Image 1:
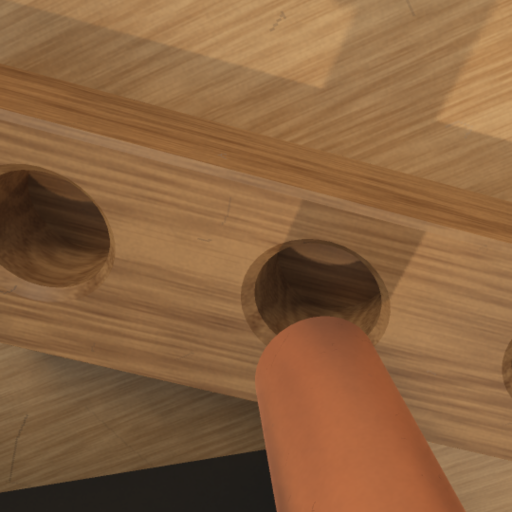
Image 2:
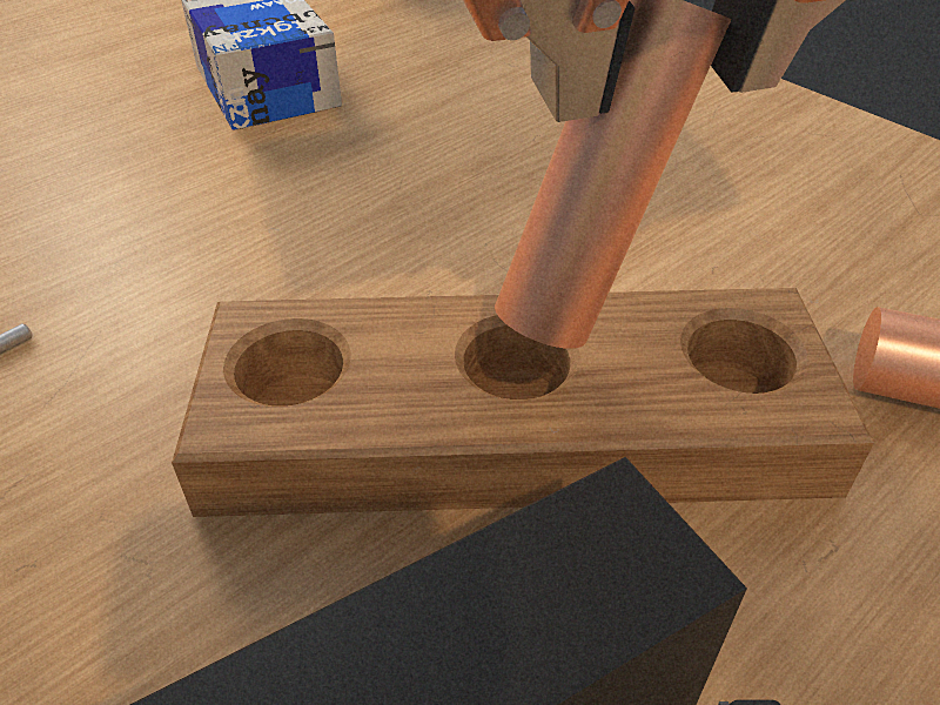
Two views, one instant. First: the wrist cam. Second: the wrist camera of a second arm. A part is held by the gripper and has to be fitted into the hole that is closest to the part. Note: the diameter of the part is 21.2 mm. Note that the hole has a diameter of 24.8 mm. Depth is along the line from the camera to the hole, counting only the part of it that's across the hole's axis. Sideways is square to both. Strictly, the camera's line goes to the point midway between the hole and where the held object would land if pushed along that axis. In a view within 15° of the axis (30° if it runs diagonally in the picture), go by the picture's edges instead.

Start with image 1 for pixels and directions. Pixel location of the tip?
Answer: (317, 372)

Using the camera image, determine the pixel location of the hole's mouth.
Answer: (315, 305)

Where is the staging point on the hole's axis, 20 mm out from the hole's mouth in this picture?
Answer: (287, 372)

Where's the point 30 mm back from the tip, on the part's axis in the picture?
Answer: (353, 473)

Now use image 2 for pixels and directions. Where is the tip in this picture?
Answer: (541, 322)

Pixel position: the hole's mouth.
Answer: (517, 354)

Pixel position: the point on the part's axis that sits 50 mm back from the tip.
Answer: (635, 95)

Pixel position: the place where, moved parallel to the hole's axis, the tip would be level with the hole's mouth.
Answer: (537, 366)

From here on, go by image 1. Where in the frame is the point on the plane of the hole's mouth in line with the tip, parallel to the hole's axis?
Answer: (333, 327)

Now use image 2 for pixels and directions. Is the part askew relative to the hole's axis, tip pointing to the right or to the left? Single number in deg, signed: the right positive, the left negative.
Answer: -17

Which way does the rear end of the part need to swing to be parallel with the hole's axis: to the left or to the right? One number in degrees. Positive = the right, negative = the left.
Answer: -17

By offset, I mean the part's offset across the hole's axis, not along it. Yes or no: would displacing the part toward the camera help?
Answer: No

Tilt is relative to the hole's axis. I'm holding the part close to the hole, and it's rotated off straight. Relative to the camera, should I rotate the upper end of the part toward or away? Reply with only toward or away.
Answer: toward

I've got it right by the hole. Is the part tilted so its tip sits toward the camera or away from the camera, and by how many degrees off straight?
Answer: Tip toward the camera, 18°

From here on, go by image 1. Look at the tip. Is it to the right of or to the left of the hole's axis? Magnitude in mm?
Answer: right, 4.8 mm

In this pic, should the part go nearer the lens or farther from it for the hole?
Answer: Nearer

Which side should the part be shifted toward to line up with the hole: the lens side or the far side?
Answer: the lens side
